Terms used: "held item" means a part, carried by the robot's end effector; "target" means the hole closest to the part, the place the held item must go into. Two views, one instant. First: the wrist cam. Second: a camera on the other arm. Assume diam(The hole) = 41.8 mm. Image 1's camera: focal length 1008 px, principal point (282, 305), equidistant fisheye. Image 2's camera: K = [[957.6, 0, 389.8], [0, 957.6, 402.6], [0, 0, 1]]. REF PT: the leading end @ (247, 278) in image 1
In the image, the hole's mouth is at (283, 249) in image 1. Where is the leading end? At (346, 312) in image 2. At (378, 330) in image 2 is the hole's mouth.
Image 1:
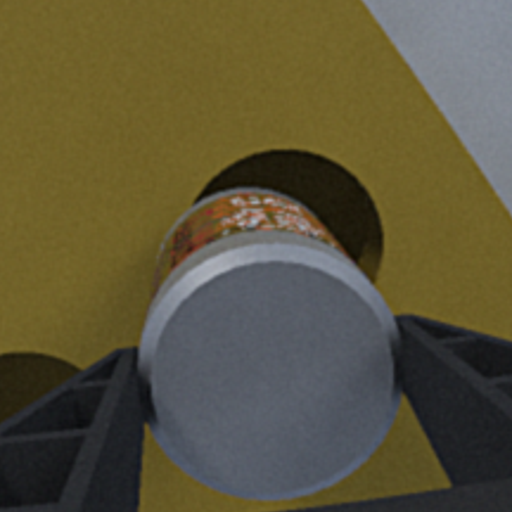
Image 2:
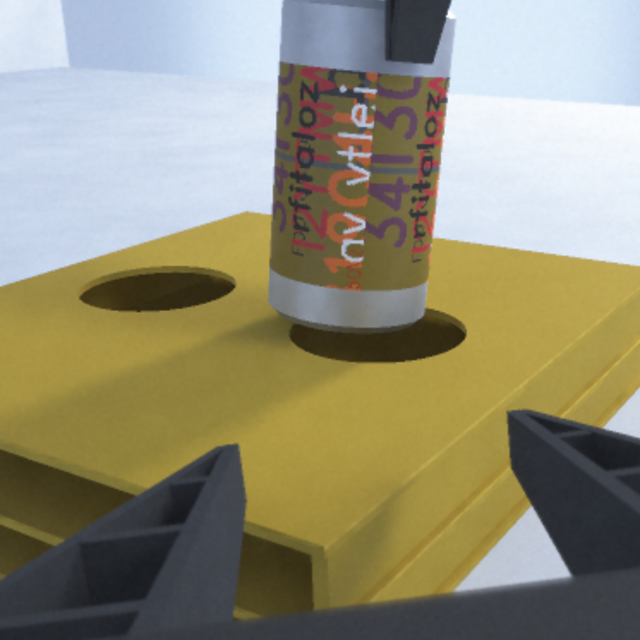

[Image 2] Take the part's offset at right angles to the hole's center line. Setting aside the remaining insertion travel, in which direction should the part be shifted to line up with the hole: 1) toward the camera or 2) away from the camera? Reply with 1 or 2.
1
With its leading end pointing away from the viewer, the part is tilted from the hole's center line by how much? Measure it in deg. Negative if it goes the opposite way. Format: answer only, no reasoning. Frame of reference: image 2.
-3
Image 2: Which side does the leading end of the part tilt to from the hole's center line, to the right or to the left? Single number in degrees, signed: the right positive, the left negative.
-6
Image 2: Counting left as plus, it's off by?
8 mm
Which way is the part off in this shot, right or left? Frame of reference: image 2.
It's off to the left.
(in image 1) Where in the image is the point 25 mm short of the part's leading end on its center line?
(254, 306)
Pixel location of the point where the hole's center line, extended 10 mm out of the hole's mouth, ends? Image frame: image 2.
(377, 289)
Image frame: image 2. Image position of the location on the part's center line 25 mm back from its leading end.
(354, 207)
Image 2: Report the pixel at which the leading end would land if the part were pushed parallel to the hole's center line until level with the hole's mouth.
(346, 323)
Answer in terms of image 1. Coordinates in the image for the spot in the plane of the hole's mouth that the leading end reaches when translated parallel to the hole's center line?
(246, 274)
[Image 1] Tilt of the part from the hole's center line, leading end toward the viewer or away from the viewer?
away
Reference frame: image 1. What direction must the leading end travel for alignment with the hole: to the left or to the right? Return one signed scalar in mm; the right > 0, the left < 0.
+9
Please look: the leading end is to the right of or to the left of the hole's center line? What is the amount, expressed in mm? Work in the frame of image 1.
left, 9 mm
